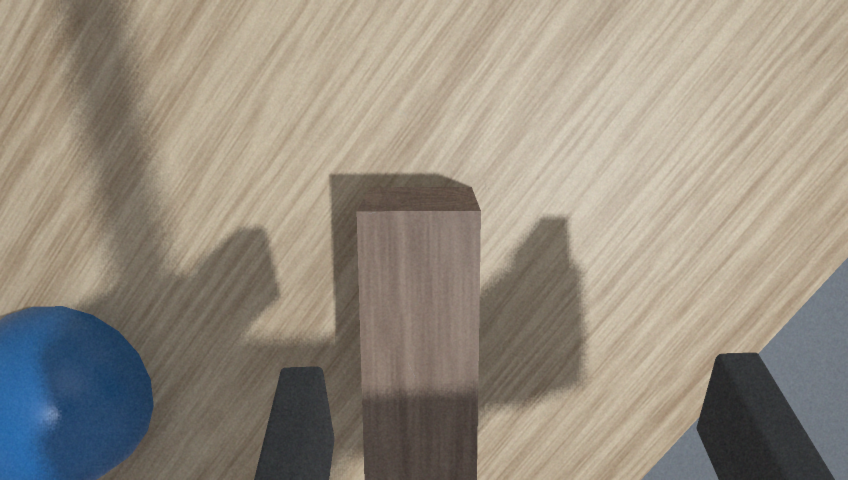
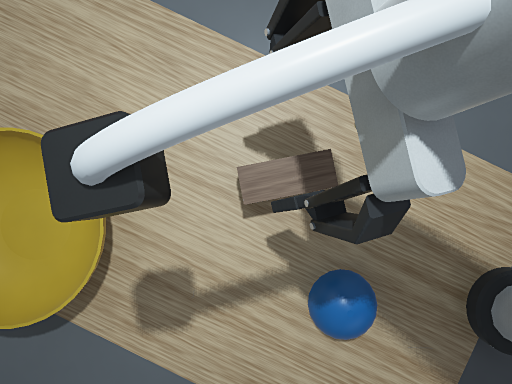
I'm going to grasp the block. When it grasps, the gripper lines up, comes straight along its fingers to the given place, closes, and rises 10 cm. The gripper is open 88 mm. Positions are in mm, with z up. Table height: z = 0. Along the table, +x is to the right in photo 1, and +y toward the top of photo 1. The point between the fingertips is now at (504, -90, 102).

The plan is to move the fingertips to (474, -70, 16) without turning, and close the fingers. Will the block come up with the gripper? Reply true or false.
true
